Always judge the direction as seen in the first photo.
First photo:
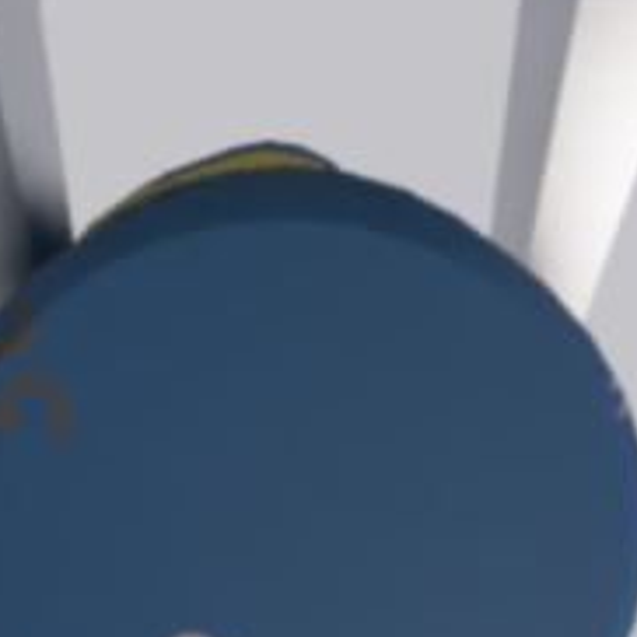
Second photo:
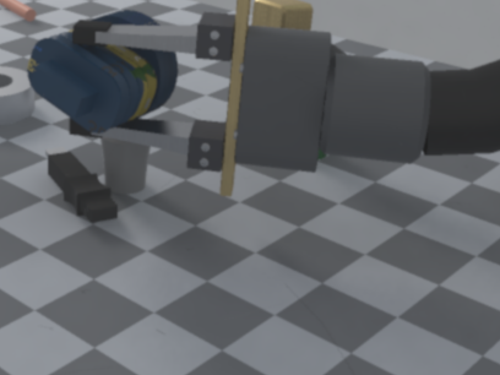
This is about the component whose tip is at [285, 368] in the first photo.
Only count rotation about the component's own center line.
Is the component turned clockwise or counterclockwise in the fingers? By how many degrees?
19° counterclockwise
